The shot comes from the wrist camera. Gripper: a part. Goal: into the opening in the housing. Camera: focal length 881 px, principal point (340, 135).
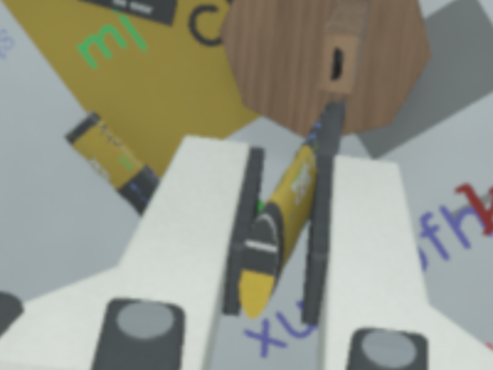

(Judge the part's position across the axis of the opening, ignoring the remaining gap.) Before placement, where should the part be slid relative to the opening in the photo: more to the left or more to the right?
It should be slid more to the left.

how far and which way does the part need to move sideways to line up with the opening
3.1 mm left

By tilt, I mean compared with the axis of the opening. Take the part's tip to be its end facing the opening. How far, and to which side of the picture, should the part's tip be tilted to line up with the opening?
5° to the left

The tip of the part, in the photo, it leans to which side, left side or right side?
right
